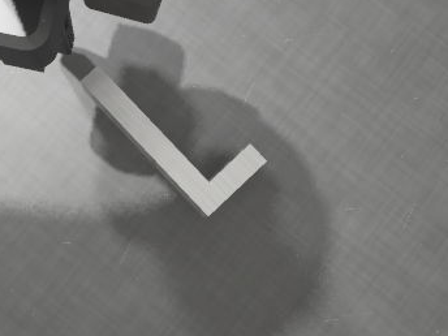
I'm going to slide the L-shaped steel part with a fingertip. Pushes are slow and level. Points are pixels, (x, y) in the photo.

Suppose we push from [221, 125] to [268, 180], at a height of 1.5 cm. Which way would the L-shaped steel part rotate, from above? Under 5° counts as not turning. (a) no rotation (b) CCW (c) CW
c
